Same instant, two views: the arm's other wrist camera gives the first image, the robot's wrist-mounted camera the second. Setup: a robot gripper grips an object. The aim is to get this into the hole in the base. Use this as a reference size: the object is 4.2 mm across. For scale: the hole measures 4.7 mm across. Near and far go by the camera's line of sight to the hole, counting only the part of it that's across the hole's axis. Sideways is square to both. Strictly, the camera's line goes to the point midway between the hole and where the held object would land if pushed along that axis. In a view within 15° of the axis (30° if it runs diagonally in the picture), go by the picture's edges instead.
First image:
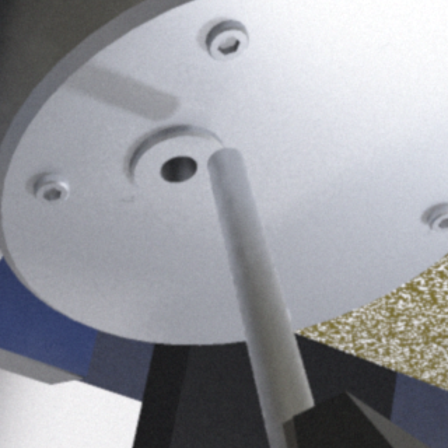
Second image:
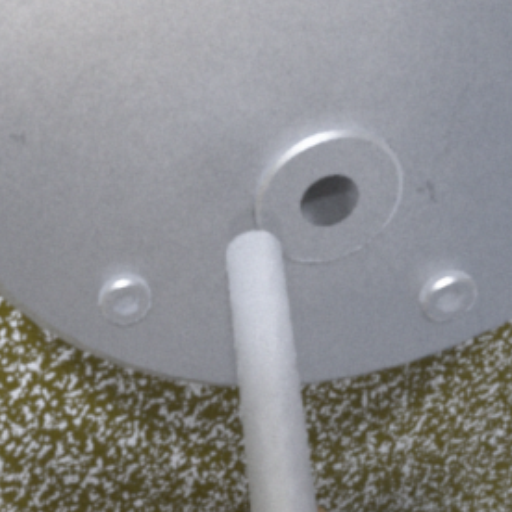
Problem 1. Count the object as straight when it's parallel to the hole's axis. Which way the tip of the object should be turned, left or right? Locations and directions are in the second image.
It should be turned to the left.
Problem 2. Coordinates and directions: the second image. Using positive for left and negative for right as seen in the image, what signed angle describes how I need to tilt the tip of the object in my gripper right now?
9°
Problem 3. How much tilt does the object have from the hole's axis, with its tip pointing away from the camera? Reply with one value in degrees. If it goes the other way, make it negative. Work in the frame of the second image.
-7
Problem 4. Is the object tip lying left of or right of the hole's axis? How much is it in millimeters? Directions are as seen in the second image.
left, 6.8 mm
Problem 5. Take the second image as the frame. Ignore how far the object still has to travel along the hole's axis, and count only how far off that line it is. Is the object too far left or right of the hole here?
left
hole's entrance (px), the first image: (178, 169)
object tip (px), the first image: (225, 163)
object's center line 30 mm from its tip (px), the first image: (273, 351)
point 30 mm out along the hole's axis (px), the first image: (227, 373)
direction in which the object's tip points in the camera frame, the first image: [0.03, -0.69, 0.73]
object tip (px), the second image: (253, 251)
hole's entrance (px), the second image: (329, 201)
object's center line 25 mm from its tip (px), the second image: (282, 497)
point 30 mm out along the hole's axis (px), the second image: (441, 427)
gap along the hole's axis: 5.6 mm
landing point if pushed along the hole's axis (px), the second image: (240, 217)
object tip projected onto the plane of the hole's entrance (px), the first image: (216, 130)
